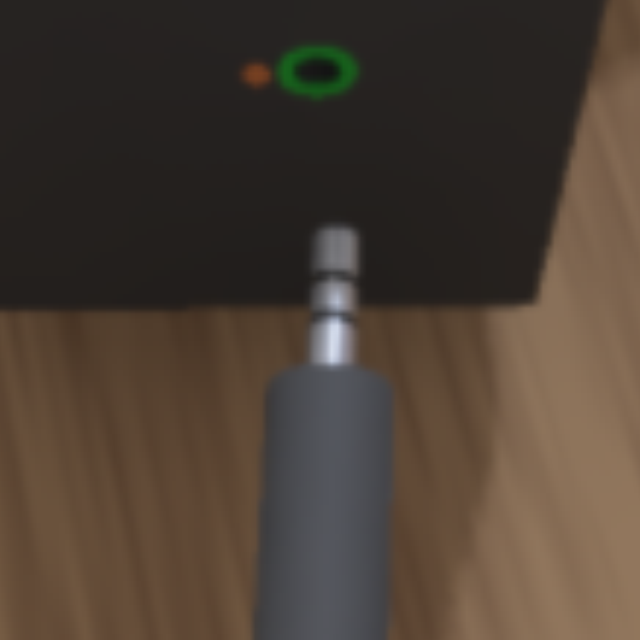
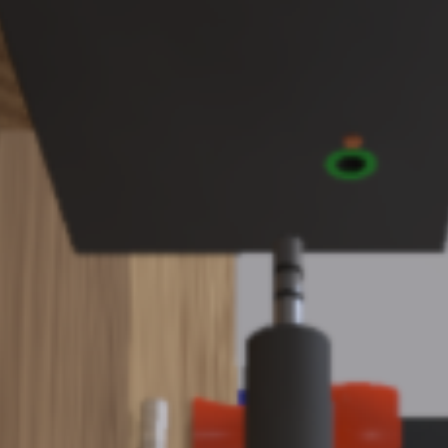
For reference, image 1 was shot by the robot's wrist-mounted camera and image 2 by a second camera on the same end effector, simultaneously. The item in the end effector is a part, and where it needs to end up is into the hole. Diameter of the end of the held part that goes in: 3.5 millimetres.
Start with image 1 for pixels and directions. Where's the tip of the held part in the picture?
(336, 234)

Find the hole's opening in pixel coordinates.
(317, 71)

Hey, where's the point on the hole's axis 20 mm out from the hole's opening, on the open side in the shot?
(321, 299)

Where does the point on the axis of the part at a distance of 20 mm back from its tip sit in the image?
(327, 465)

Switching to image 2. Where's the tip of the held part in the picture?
(287, 241)

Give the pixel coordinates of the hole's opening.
(351, 164)

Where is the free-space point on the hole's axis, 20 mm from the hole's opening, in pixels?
(354, 312)

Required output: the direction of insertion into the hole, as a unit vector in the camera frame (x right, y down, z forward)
[0.00, -0.93, 0.37]

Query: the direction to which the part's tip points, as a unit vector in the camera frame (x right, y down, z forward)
[-0.01, -0.91, 0.42]

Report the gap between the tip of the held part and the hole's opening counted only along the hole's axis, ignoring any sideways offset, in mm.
9.7

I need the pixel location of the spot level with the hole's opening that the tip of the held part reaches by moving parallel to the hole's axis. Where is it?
(287, 171)

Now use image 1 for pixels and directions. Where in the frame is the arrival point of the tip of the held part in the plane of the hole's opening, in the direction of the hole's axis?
(333, 129)

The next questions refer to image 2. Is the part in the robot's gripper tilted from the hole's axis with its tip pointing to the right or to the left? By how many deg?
0.1° left

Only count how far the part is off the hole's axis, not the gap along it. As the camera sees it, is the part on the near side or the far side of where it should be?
the far side

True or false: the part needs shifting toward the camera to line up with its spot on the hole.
True

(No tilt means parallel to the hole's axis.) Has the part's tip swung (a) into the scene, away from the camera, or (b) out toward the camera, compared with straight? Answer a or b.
a

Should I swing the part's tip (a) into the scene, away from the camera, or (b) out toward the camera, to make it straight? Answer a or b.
b

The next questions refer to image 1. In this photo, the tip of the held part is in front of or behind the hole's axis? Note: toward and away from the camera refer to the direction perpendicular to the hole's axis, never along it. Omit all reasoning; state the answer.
Behind

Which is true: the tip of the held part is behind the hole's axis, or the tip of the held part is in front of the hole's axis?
Behind
